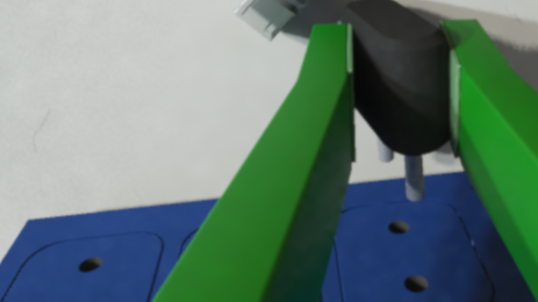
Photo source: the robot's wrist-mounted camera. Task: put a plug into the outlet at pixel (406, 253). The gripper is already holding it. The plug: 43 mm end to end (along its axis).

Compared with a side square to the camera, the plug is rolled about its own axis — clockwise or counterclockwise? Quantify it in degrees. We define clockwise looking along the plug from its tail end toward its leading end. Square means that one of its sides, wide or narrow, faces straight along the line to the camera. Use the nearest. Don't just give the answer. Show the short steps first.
Across its leading end, its midline runs from (392, 179) to (408, 175)
Square to the camera, that would run from (392, 177) to (408, 176)
So it's rolled about 20° counterclockwise
Answer: Counterclockwise, 20 deg
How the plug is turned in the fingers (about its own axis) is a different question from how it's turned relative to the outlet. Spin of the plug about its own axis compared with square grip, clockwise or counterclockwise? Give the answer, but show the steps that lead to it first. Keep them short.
Across its leading end, its midline runs from (392, 179) to (408, 175)
Square in the fingers, that would run from (392, 177) to (408, 176)
So it's rolled about 18° counterclockwise
Answer: Counterclockwise
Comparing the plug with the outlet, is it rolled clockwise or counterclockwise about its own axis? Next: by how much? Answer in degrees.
Counterclockwise, 12 deg
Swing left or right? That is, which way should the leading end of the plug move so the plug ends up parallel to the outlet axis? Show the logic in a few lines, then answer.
Leading end at (400, 177)
30 mm back along its center line: (392, 67)
If it were straight, that would be at (397, 67)
The difference has a component of 5.2 px left
At about 4.16 px/mm, that's 5.2 / 4.16 = 1.2 mm
Its tail end leans asin(1.2 / 30) = 2° that way, so its leading end points right
Answer: Left
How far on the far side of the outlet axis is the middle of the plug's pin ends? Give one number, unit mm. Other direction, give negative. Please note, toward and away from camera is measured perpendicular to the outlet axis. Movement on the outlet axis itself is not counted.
18.4
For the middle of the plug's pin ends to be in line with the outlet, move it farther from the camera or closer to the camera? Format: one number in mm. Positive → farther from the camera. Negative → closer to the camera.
-18.4
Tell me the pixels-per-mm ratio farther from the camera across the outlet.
3.0
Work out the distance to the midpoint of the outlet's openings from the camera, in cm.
15.0 cm
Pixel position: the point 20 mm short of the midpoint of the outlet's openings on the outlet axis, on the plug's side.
(404, 175)
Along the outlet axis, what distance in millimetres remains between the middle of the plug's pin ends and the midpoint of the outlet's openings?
8.1 mm
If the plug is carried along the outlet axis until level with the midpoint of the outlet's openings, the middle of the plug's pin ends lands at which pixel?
(401, 204)
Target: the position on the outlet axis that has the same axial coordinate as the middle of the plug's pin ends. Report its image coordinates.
(405, 223)
